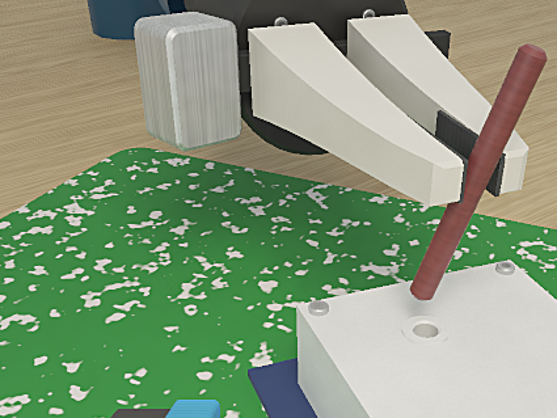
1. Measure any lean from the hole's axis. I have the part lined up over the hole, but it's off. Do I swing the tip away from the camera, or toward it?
Away from the camera.
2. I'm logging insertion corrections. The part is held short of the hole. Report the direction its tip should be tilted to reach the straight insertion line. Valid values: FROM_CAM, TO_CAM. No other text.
FROM_CAM
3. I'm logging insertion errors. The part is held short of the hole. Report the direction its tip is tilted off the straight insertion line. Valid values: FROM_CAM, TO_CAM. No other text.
TO_CAM
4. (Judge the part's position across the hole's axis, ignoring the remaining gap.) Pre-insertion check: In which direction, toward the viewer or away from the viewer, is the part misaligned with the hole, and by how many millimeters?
Away from the viewer, 3.2 mm
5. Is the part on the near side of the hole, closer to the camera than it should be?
No
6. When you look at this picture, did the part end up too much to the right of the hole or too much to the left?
left
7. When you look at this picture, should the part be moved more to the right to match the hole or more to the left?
right
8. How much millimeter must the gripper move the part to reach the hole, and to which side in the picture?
2.8 mm to the right
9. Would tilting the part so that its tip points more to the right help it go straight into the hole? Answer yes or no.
yes
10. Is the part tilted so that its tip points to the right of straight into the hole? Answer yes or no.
no
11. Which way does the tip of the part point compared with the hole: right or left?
Left
